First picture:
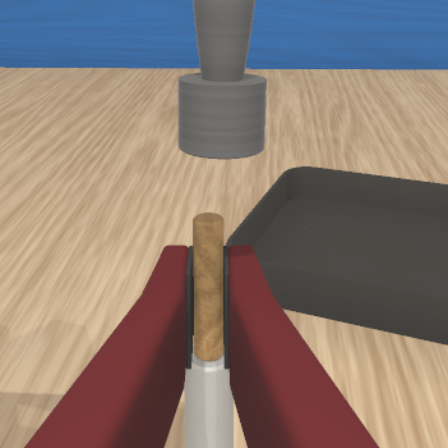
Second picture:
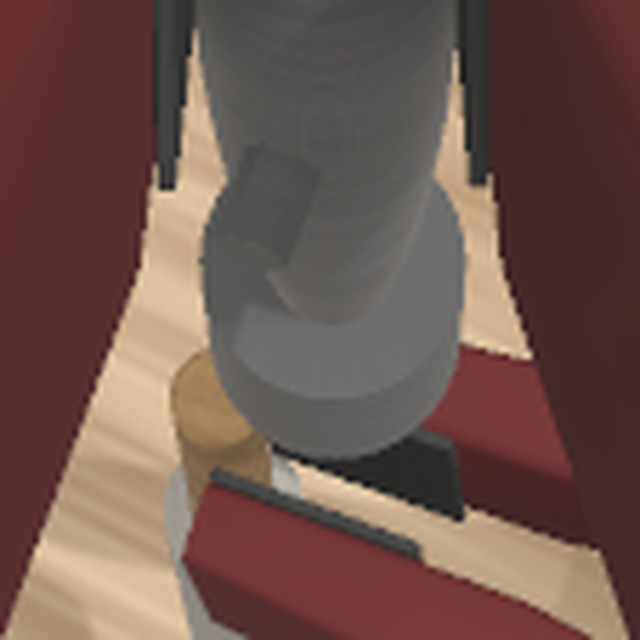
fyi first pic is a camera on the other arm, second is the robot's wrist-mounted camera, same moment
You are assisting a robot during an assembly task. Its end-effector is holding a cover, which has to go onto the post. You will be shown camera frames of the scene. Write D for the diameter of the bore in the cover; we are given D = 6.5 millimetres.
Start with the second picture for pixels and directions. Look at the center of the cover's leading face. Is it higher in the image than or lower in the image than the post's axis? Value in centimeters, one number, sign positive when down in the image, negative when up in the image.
0.03
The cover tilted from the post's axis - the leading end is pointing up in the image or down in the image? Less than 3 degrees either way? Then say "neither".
neither
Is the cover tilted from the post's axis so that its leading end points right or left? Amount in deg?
0 degrees
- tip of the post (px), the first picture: (208, 217)
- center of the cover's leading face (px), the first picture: (221, 147)
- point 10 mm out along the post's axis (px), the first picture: (208, 168)
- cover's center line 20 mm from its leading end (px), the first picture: (223, 33)
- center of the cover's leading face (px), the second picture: (334, 326)
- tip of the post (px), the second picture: (216, 394)
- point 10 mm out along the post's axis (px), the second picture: (209, 350)
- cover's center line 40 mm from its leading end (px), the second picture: (327, 75)
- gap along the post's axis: 1.61 cm
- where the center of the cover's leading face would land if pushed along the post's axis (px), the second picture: (337, 399)
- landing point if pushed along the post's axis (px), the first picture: (221, 232)
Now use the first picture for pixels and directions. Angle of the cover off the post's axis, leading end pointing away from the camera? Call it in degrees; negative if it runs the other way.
0
